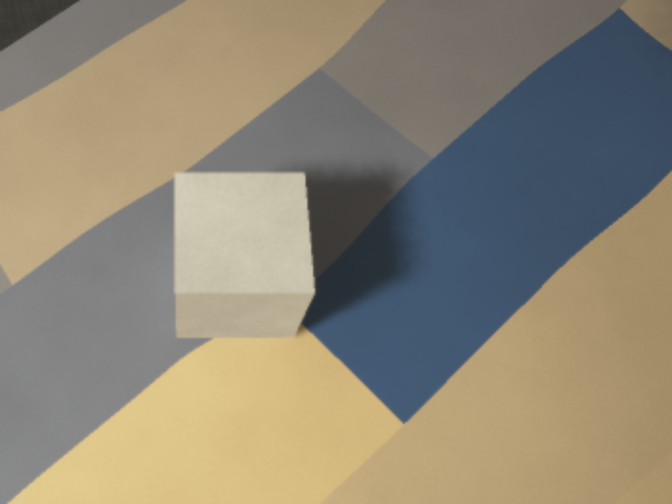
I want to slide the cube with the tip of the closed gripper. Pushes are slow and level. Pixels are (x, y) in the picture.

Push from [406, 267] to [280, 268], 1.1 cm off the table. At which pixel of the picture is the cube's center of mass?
[237, 259]

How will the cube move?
It slides along with almost no turn.
